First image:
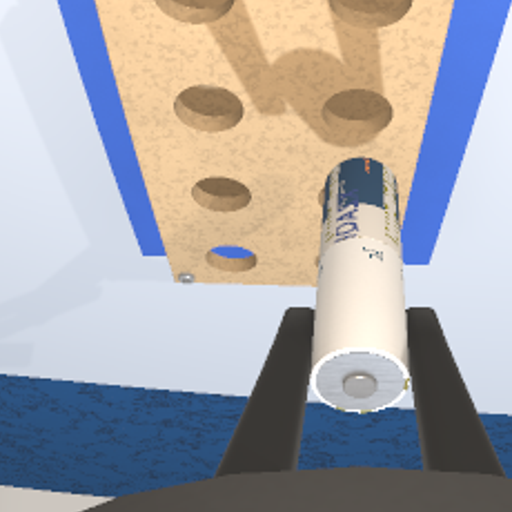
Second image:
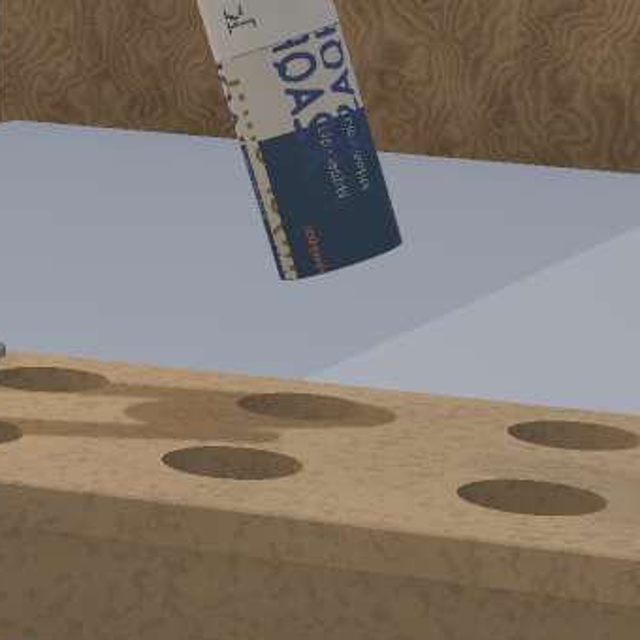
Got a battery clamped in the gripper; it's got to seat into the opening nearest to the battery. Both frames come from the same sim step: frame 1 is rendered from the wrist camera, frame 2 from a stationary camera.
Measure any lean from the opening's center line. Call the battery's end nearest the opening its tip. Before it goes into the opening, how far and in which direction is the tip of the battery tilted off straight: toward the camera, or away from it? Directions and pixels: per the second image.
2.8° toward the camera
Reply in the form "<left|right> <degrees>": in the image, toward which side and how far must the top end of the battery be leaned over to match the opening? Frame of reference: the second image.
right 20.3
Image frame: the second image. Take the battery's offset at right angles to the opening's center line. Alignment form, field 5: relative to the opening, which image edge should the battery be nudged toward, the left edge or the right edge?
Left edge
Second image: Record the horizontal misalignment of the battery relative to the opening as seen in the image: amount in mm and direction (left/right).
4.3 mm right
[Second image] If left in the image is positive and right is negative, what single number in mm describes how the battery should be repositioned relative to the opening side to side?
+4.3 mm
